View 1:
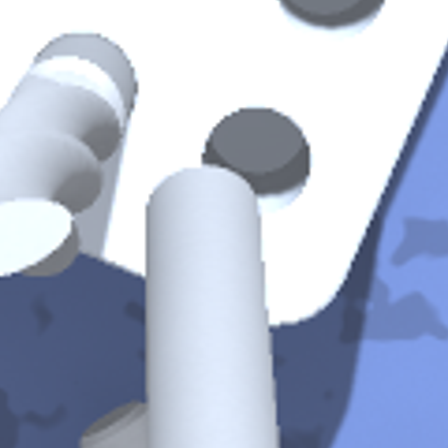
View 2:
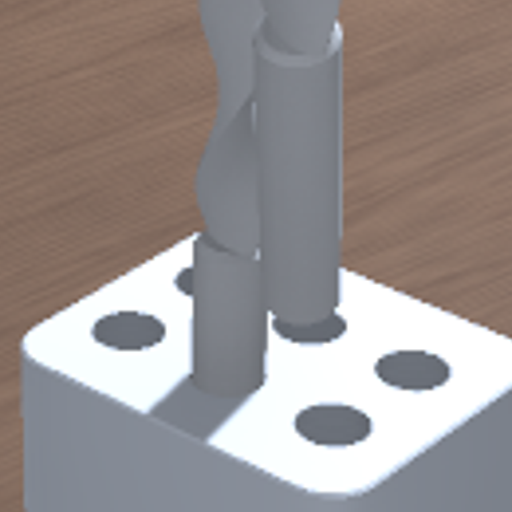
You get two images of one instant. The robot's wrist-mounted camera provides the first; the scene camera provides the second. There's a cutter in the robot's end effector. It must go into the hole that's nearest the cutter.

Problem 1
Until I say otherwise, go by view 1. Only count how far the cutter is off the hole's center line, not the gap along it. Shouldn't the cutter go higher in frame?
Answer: Yes
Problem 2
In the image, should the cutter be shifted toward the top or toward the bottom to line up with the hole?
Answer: Toward the top
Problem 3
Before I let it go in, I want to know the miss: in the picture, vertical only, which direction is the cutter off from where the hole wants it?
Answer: Down
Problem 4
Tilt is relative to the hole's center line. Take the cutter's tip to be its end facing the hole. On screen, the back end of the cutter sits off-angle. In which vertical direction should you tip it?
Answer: Up
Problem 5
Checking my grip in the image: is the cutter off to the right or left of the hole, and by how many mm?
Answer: Left, 5.2 mm
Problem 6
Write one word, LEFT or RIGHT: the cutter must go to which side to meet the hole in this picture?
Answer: RIGHT
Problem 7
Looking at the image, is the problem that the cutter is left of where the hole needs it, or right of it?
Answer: It's left of it.
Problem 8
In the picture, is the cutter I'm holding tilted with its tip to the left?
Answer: Yes
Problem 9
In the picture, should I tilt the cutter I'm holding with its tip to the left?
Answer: No
